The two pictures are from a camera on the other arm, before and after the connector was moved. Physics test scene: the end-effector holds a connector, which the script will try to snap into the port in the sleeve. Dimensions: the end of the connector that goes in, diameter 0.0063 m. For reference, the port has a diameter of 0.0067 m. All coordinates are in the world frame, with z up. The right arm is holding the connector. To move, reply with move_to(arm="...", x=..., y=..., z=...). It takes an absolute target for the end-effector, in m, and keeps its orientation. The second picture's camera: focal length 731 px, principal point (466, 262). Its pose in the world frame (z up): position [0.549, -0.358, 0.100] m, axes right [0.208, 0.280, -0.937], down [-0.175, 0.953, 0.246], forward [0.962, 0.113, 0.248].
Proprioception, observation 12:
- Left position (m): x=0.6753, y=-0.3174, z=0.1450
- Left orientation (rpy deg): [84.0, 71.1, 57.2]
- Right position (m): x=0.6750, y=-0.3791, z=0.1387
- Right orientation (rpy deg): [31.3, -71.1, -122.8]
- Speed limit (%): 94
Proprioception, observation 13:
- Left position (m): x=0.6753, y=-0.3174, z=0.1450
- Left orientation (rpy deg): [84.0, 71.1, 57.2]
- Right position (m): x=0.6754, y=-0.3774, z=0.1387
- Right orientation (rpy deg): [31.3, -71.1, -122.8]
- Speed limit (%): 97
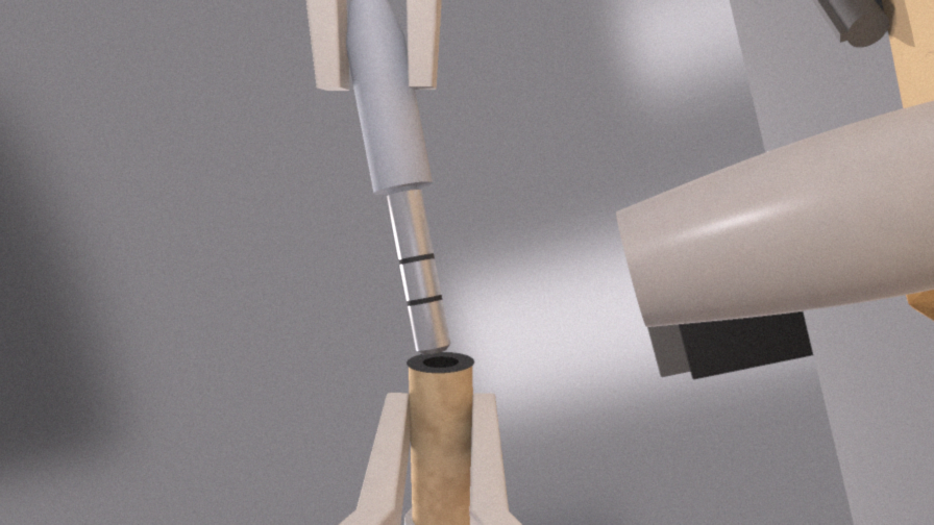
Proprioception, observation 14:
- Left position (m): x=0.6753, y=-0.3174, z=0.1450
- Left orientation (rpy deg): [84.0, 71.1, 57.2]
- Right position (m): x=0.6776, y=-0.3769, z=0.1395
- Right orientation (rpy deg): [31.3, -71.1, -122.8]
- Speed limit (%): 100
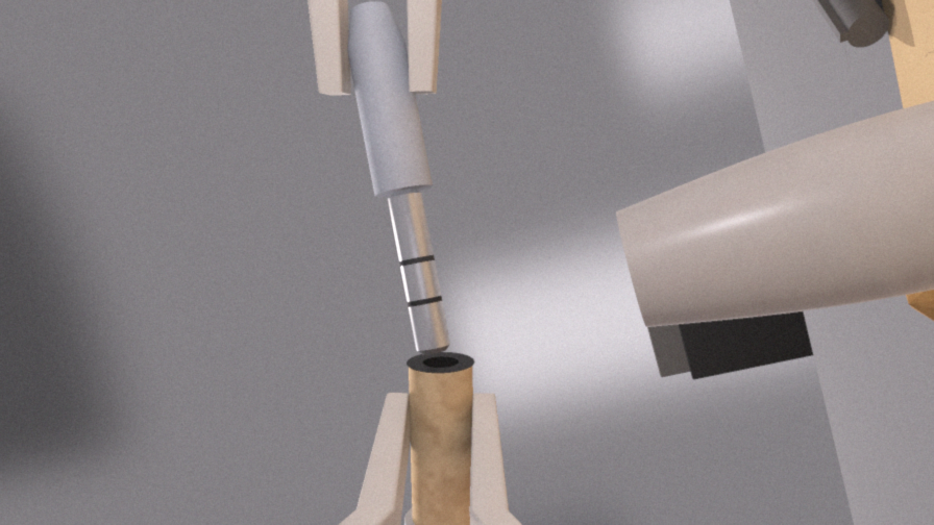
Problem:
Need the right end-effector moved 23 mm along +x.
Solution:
move_to(arm="right", x=0.7006, y=-0.3769, z=0.1395)

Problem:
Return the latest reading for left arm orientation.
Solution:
[84.0, 71.1, 57.2]

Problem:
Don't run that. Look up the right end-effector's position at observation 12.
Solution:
x=0.6750, y=-0.3791, z=0.1387
